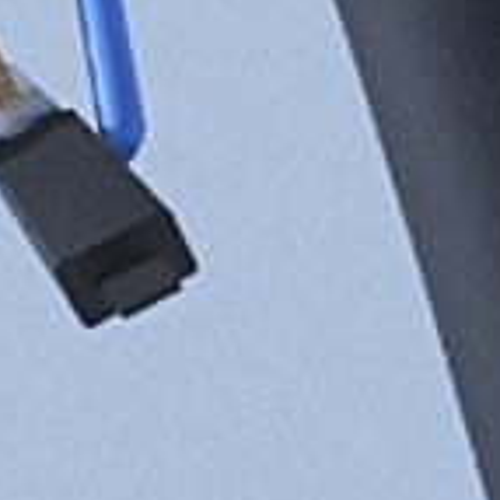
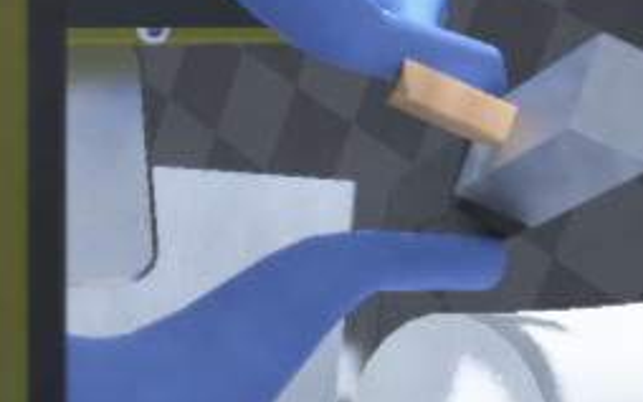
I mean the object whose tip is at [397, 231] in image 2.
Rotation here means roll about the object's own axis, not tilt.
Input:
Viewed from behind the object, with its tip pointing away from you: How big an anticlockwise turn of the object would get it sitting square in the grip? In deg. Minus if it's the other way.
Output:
22
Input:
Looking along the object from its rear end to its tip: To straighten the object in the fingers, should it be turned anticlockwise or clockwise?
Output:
anticlockwise
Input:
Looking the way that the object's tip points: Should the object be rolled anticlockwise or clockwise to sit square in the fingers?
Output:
anticlockwise
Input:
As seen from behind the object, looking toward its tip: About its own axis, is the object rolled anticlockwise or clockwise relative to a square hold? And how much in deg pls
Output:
clockwise, 22 deg
